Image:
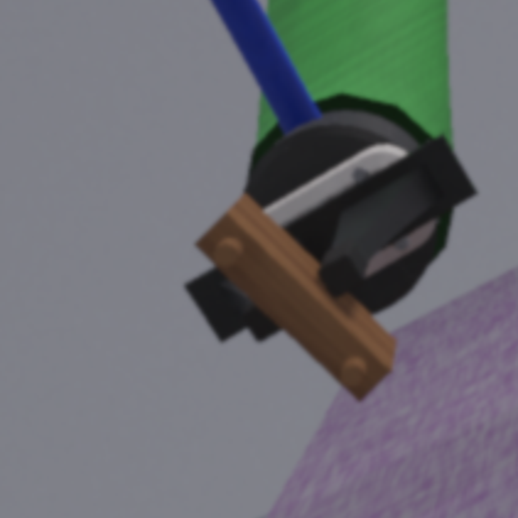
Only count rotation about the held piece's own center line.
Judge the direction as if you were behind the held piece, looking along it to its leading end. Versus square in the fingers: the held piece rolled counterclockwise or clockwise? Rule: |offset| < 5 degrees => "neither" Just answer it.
clockwise

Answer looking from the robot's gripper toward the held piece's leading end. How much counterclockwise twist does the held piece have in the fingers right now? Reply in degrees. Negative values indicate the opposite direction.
-14.2

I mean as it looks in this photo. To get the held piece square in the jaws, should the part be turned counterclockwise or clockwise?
clockwise
